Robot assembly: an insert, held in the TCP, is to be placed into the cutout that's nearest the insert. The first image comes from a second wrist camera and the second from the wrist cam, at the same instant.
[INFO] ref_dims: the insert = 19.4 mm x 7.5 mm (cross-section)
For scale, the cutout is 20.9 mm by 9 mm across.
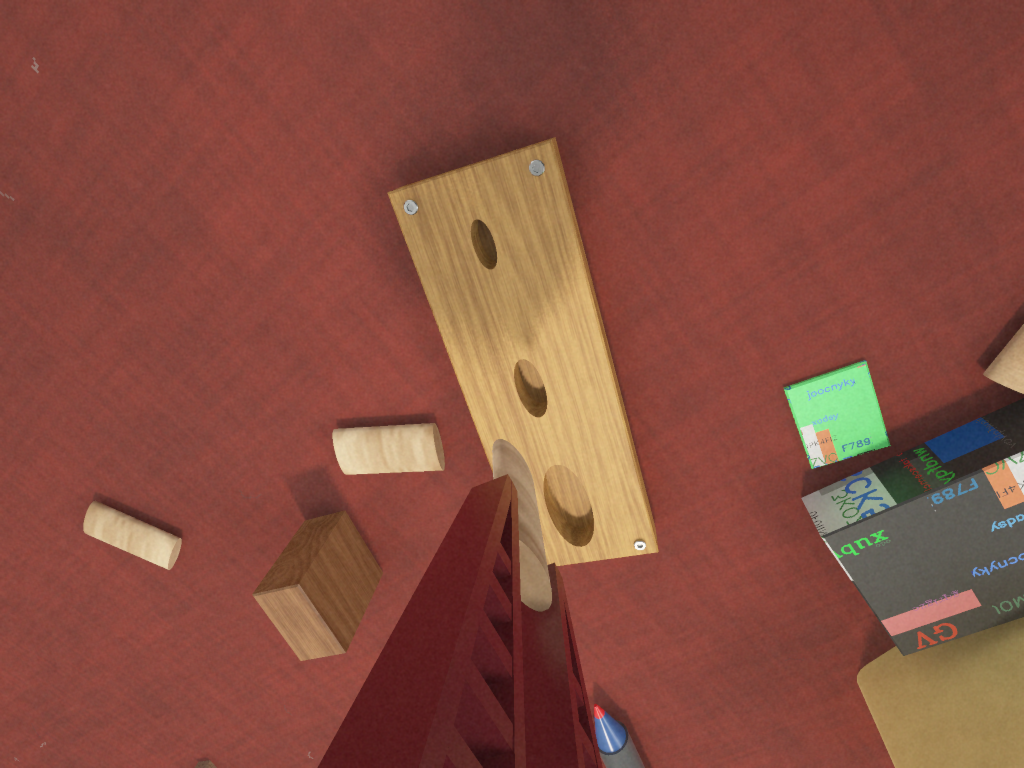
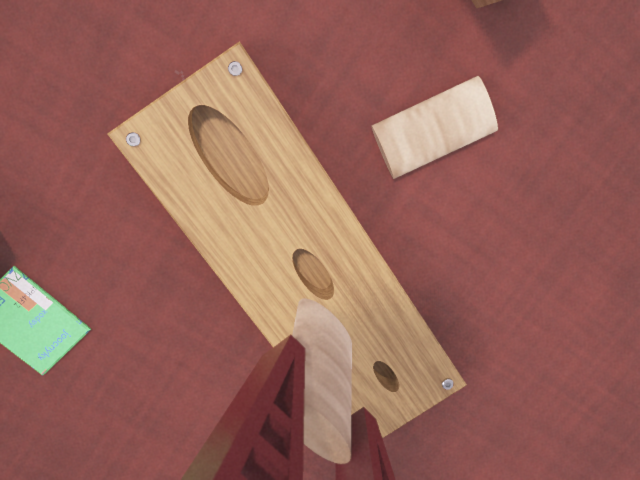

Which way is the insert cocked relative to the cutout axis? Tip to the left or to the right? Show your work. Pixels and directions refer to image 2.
Tip at (325, 325)
30 mm back along its center line: (318, 404)
If it were straight, that would be at (342, 388)
The difference has a component of 27.6 px to the left
At about 4.91 px/mm, that's 27.6 / 4.91 = 5.6 mm
Its tail end leans asin(5.6 / 30) = 11° that way, so its tip points to the right
Final answer: Right
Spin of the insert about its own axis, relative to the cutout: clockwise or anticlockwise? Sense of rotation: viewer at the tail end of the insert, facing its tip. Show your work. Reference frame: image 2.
Across its tip, its midline runs from (314, 333) to (336, 317)
Matched to the cutout, that would run from (313, 332) to (337, 319)
So it's rolled about 7° anticlockwise
Final answer: Anticlockwise
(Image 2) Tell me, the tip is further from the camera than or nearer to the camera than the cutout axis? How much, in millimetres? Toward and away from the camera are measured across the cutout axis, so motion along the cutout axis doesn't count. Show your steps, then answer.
Image 2: tip at (325, 325), cutout at (313, 274)
Image 1: tip at (513, 470), cutout at (530, 388)
Let g be the gap along the axis, d the offset away from image 2's camera, and s the offset to the right in image 2
s ≈ -0.5 mm
In image 2 it looks 13.3 mm out along the axis: 0.35 g + 0.94 d = 13.3
In image 1 it looks 20.7 mm out along the axis: 0.46 g - 0.88 d + 0.15 s = 20.7
Solving: g = 42.2 mm, d = -1.6 mm
Final answer: 1.6 mm nearer
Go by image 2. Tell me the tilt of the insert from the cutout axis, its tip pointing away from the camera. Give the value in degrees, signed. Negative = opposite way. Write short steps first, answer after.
Tip at (325, 325)
30 mm back along its center line: (318, 404)
If it were straight, that would be at (342, 388)
The difference has a component of 10.7 px further from the camera
At about 4.29 px/mm, that's 10.7 / 4.29 = 2.5 mm
Its tail end leans asin(2.5 / 30) = 5° that way, so its tip points nearer to the camera
Final answer: -5
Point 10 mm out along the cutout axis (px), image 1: (527, 403)
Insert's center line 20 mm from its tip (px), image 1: (518, 518)
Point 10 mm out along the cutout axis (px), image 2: (316, 285)
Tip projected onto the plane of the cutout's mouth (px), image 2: (310, 270)
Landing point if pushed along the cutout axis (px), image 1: (532, 393)
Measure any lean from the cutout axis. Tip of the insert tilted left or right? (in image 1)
Left
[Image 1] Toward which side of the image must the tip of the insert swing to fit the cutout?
Right
